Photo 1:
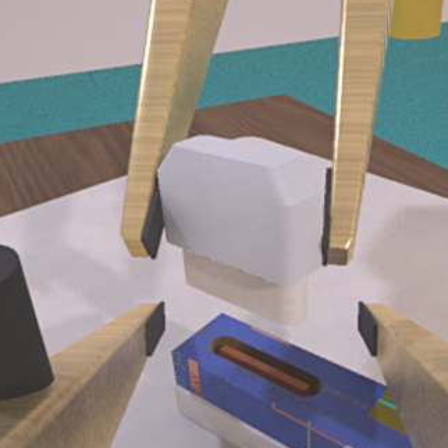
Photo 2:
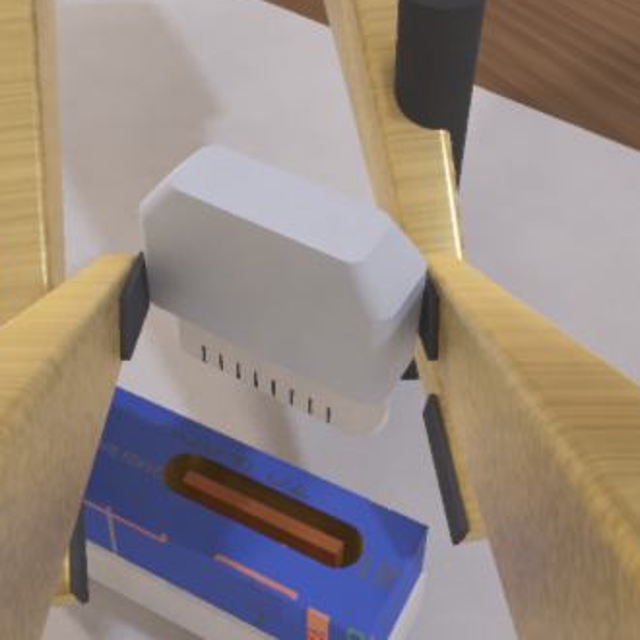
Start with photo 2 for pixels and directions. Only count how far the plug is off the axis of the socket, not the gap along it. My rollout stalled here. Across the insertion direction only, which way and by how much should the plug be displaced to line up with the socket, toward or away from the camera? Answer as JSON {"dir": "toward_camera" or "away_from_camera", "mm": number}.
{"dir": "toward_camera", "mm": 5}
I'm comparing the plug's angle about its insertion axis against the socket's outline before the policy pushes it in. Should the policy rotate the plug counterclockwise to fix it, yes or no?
Yes.
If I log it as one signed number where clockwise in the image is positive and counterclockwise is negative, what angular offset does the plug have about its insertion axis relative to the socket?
2°
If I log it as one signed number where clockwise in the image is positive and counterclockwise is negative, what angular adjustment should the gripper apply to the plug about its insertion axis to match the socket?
-2°
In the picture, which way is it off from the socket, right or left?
right
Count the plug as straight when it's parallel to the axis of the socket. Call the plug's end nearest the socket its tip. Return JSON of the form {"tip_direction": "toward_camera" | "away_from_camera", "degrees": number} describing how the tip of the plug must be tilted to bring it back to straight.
{"tip_direction": "toward_camera", "degrees": 4}
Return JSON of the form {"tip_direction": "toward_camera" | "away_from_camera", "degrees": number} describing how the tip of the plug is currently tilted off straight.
{"tip_direction": "away_from_camera", "degrees": 4}
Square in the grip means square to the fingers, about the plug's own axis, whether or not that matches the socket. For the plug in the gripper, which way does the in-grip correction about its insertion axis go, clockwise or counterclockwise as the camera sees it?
counterclockwise
